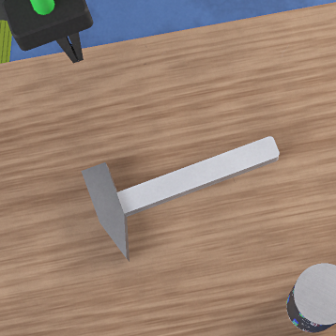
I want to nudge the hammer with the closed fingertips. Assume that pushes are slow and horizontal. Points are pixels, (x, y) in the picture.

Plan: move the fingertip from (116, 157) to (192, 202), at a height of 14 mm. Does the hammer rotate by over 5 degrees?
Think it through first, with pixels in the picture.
In the picture, it goes mostly right.
The center of mass is at (117, 202).
The push's line passes above the center of mass.
Pushing right, above the center of mass, turns it clockwise.
Answer: Yes.
